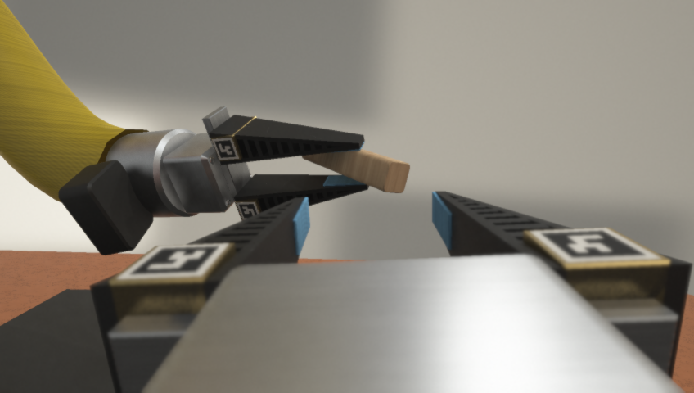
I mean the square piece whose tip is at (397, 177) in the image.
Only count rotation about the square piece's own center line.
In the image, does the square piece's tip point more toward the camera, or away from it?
Toward
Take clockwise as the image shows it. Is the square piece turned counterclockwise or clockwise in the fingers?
Clockwise
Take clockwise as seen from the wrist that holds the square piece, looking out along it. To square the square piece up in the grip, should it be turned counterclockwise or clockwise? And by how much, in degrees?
Clockwise, 30°
